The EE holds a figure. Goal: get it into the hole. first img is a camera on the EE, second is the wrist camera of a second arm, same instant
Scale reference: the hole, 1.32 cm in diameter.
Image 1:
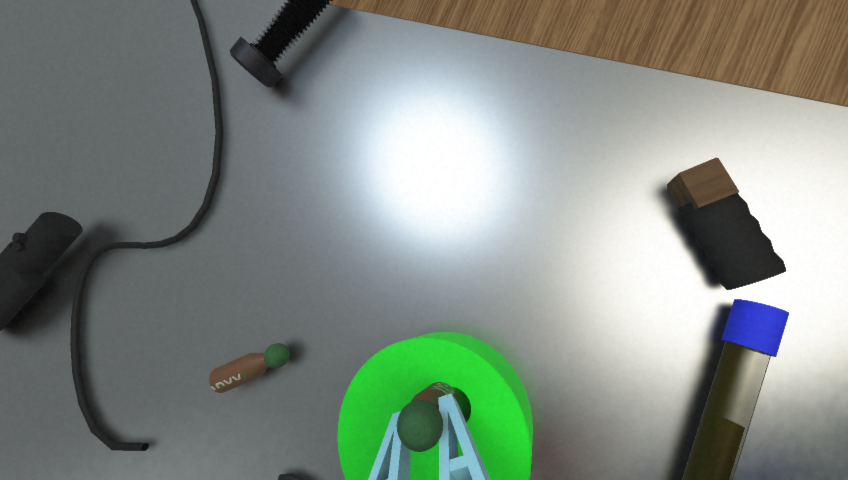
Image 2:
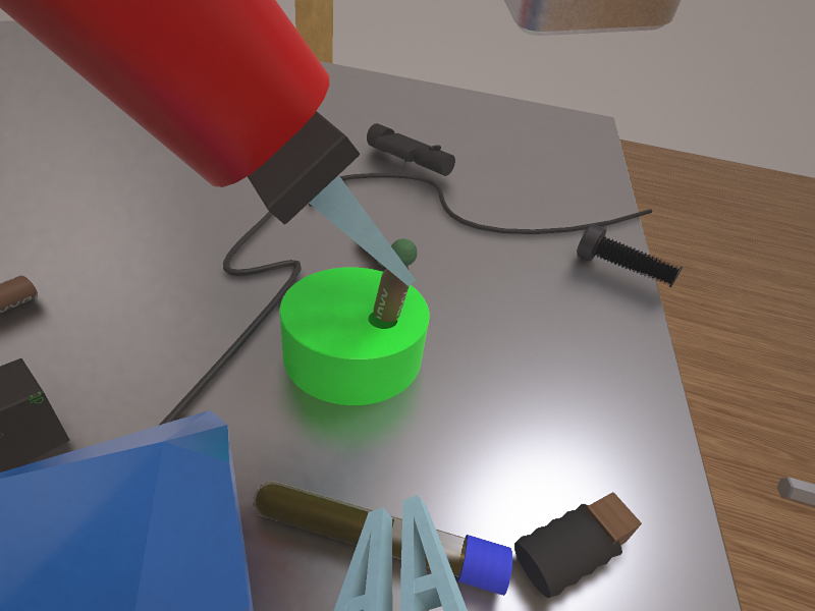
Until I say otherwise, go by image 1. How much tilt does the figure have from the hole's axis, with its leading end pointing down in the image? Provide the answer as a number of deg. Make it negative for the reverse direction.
6
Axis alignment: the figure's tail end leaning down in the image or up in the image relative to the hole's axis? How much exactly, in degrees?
6° up
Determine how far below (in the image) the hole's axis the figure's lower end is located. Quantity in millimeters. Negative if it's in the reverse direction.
-1.8
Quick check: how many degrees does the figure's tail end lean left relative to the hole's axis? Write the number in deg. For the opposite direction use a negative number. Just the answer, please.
-7
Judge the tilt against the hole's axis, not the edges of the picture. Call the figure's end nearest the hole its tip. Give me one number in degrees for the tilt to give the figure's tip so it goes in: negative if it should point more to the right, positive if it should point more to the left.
-7°
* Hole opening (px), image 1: (451, 407)
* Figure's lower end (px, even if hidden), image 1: (440, 401)
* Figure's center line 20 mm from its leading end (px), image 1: (430, 413)
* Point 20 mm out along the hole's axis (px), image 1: (434, 427)
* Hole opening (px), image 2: (382, 319)
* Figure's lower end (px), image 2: (386, 312)
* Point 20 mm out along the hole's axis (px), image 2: (386, 282)
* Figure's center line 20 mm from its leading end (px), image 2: (395, 279)
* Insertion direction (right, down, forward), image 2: [-0.11, 0.79, 0.60]
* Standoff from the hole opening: 1.1 mm
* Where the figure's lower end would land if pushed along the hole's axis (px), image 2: (386, 314)
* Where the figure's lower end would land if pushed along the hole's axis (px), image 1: (441, 400)
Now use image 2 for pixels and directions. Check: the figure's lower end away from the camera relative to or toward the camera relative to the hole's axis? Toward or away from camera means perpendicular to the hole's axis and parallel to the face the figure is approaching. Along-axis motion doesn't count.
Away
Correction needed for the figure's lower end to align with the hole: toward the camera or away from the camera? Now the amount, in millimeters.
3.9 mm toward
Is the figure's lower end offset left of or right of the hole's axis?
Right
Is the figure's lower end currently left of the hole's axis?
No
